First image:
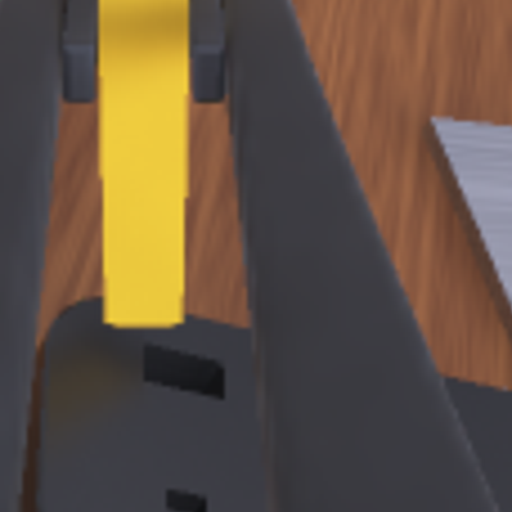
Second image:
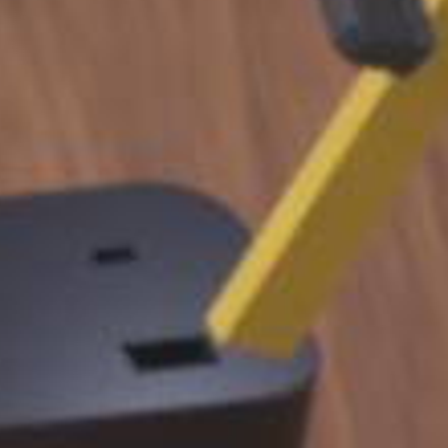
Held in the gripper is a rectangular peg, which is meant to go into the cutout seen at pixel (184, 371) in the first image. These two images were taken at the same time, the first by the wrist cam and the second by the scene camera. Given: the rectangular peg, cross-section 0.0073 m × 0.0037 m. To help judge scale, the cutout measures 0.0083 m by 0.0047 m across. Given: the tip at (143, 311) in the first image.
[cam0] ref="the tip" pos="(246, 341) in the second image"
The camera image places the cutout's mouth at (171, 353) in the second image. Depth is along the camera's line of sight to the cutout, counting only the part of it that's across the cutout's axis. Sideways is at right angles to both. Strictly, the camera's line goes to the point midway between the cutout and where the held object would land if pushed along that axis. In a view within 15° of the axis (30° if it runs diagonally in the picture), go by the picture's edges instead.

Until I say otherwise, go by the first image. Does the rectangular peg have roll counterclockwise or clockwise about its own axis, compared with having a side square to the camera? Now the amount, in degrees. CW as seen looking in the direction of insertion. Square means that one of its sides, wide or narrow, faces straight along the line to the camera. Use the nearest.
0°

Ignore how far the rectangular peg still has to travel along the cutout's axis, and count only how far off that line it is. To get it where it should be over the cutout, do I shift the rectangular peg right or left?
right

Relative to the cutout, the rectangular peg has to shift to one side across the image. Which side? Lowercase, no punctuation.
right

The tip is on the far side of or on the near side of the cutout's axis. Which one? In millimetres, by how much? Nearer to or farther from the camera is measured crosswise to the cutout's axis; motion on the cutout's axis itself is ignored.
0.7 mm to the far side

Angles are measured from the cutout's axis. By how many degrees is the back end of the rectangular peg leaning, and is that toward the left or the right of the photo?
20°, toward the left.
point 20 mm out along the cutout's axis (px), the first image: (269, 241)
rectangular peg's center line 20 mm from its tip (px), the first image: (143, 159)
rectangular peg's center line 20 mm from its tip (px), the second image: (354, 172)
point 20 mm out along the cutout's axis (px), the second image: (198, 178)
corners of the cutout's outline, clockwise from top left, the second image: (118, 343), (205, 333), (223, 364), (136, 374)
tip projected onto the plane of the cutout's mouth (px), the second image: (241, 369)
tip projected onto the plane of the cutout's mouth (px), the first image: (131, 332)

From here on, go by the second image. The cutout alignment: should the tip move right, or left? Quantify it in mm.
6.4 mm left

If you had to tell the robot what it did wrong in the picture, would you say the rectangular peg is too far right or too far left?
I'd say it's too far right.

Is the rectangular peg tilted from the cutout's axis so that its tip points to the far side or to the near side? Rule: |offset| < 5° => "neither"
near side

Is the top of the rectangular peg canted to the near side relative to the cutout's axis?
no
